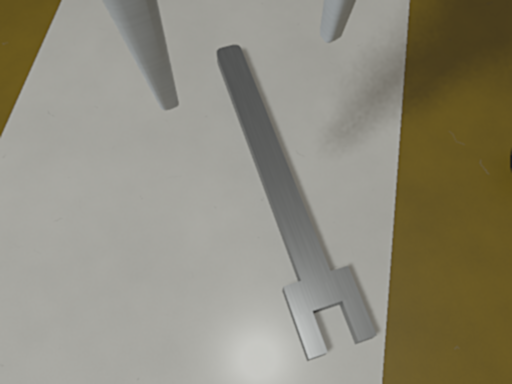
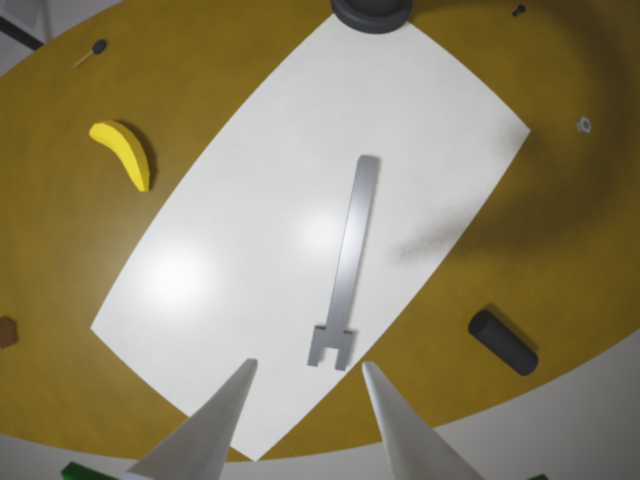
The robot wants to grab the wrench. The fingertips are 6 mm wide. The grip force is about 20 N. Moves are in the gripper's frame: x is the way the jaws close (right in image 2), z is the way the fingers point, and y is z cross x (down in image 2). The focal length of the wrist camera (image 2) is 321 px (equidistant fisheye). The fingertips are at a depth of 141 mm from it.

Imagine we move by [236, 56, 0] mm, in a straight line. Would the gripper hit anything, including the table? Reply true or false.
false
